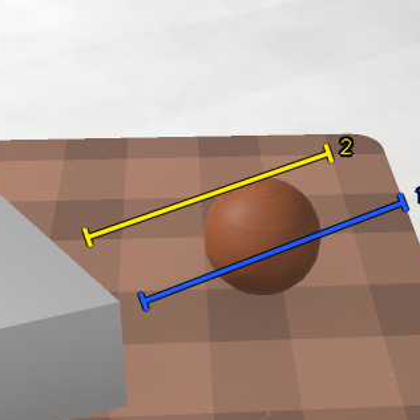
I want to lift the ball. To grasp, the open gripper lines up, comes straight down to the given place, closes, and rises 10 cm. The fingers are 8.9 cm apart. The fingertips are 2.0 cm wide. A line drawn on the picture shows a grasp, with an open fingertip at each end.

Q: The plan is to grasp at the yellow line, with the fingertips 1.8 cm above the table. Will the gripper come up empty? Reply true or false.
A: true
